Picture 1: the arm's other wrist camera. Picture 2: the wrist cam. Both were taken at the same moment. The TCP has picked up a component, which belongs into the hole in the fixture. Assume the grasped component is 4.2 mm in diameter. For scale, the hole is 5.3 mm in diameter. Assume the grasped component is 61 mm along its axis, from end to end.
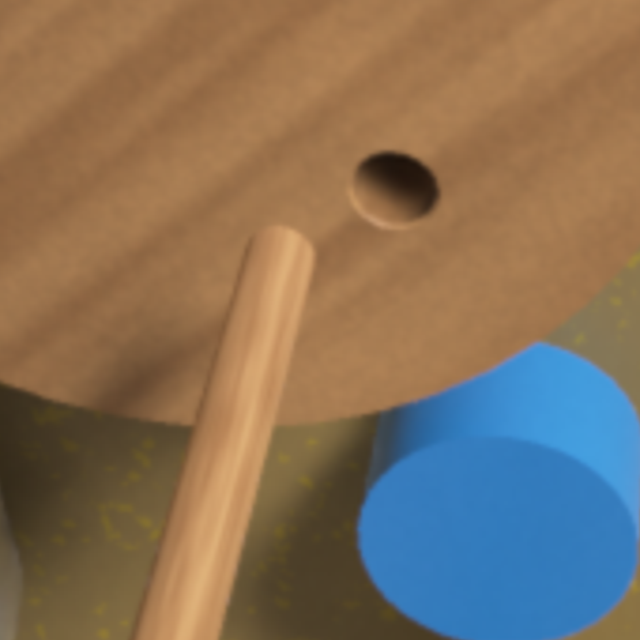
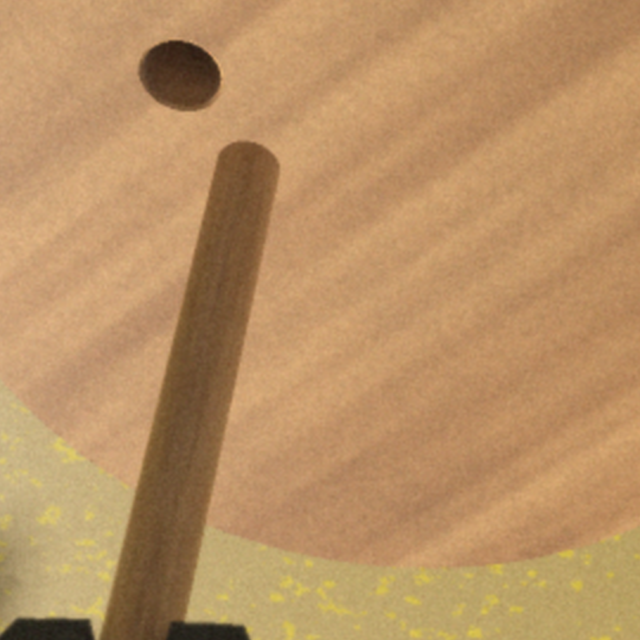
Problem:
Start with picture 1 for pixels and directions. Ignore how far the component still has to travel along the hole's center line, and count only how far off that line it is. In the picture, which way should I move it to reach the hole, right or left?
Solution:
right
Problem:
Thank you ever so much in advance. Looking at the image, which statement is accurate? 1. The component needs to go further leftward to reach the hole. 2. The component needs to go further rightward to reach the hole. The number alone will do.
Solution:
2
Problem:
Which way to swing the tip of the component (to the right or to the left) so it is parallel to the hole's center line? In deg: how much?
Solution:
1° left
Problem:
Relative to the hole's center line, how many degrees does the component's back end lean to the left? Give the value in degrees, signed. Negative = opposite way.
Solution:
1
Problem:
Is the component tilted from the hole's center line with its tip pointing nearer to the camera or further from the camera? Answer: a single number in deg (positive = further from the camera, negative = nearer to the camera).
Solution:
1
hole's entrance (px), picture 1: (393, 190)
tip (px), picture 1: (280, 255)
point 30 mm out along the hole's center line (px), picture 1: (330, 502)
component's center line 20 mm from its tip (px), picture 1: (223, 462)
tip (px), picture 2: (248, 166)
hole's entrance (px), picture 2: (181, 75)
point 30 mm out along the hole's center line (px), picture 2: (94, 367)
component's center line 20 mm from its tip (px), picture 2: (200, 375)
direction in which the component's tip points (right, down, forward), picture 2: [0.03, -0.74, 0.68]
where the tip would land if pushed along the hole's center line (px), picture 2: (267, 90)
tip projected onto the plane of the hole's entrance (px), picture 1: (301, 175)
